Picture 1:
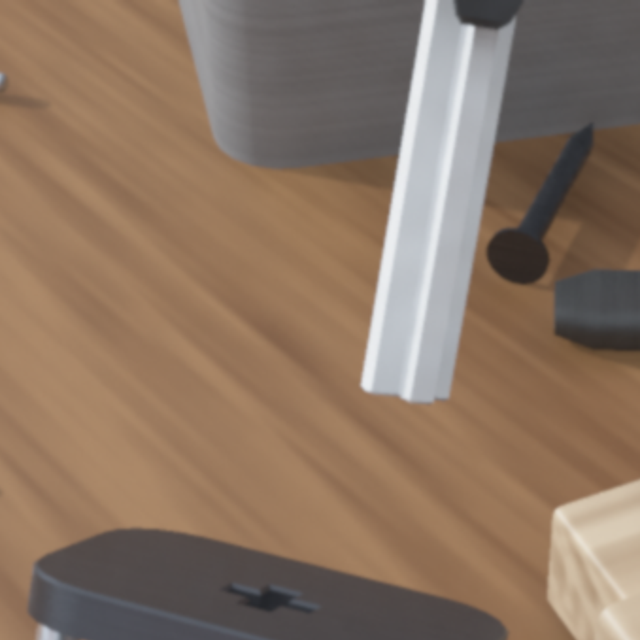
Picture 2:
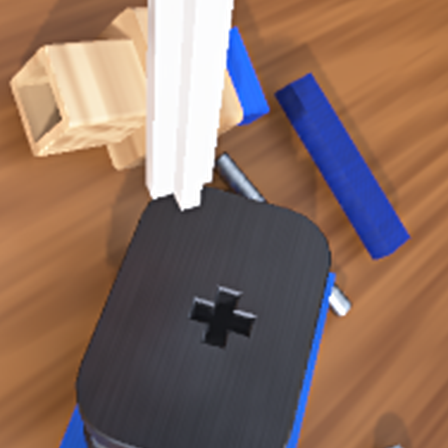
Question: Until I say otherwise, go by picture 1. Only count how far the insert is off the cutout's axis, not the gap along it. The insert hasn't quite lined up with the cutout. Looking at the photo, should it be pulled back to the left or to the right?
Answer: It should be pulled back to the left.
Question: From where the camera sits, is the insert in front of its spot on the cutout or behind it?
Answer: behind
